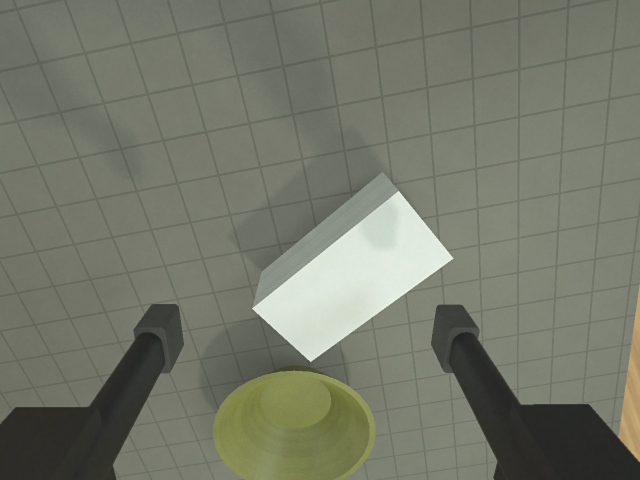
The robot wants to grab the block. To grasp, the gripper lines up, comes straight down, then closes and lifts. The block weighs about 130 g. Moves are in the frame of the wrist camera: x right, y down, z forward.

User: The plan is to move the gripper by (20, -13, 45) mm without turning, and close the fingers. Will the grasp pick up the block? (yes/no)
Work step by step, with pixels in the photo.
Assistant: Open fingertips: (257, 277) and (448, 277)
Their height above the table: 33 mm
Way in: clear.
The fingers overlap it by 6 mm from their tips.
Width at the pads: 79 mm
Once gripped, the pads press on it about 15° from head-on.
Weight: about 130 g
Center of mass: (347, 265), 1 mm horizontally from the middle of where it's gripped
The pads can hold that.
Answer: yes

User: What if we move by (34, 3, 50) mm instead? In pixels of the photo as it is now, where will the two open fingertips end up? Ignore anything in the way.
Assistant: (287, 309) and (472, 309)

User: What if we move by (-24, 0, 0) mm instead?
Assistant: (115, 325) and (367, 325)

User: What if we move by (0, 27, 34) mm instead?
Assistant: (209, 369) and (411, 368)

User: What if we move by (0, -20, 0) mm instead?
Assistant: (182, 270) and (433, 271)

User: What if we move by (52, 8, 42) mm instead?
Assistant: (324, 321) and (516, 321)

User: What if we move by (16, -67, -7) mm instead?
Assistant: (221, 134) and (485, 138)
